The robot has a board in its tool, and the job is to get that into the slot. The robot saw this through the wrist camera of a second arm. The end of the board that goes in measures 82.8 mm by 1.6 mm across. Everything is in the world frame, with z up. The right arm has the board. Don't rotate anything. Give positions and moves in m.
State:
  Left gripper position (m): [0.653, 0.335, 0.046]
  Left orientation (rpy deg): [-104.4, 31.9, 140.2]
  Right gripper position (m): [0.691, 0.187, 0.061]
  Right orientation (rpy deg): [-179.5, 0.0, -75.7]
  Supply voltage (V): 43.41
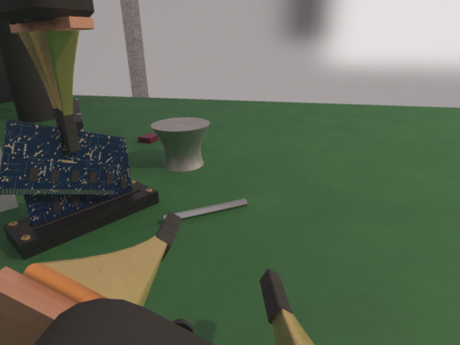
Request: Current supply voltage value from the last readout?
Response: 43.41 V

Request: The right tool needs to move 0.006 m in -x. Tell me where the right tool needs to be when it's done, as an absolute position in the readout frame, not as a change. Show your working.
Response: Now at [0.691, 0.187, 0.061]
Move by [-0.006, 0.000, 0.000]
x: 0.691 - 0.006 = 0.685
y: 0.187 + 0.000 = 0.187
z: 0.061 + 0.000 = 0.061
Answer: [0.685, 0.187, 0.061]
